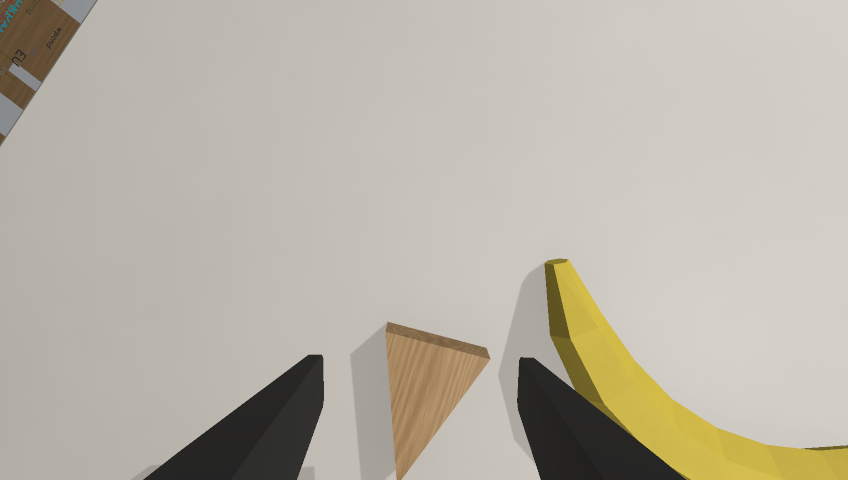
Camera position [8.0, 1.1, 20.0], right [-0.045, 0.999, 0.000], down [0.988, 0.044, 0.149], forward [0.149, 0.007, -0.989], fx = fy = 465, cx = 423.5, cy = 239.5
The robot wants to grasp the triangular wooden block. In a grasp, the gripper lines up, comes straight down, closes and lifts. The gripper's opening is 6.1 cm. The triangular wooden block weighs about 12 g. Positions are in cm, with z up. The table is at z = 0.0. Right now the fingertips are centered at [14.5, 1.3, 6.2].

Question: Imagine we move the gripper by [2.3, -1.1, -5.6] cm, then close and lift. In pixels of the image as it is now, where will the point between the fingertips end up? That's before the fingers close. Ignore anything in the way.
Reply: [395, 370]

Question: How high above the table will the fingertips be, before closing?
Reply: 0.6 cm

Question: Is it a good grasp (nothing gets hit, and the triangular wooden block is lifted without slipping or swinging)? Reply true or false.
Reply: false
